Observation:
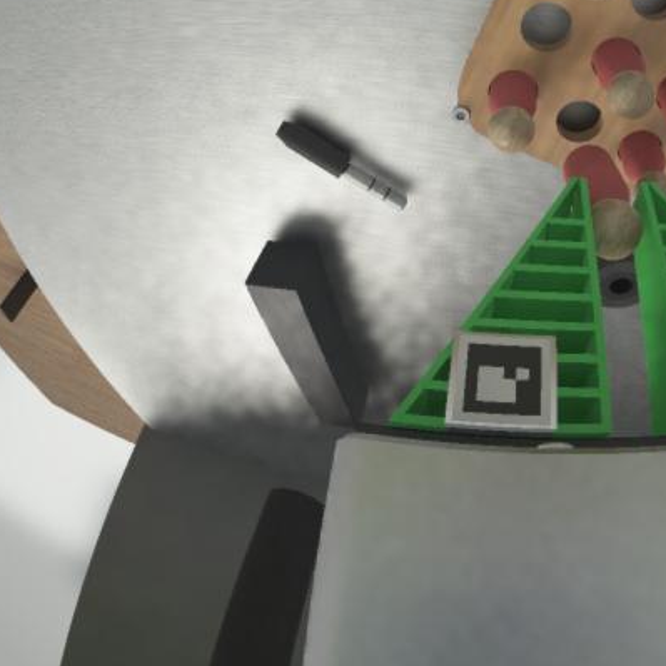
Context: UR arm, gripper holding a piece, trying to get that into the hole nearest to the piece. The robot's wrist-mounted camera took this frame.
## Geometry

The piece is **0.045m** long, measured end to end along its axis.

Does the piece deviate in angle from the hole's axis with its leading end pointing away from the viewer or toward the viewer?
away

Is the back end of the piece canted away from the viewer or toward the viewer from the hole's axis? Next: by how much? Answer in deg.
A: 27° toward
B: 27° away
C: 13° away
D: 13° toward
D

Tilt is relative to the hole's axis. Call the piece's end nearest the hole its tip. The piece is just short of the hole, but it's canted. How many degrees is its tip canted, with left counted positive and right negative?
+5°

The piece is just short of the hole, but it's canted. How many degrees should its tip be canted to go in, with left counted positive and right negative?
-5°

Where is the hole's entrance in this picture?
(579, 122)

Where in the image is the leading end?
(588, 168)

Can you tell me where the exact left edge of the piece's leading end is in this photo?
(564, 173)

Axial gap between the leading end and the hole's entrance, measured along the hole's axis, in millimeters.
29 mm

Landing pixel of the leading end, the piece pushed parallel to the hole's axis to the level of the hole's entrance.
(579, 122)

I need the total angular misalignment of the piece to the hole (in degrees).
14°
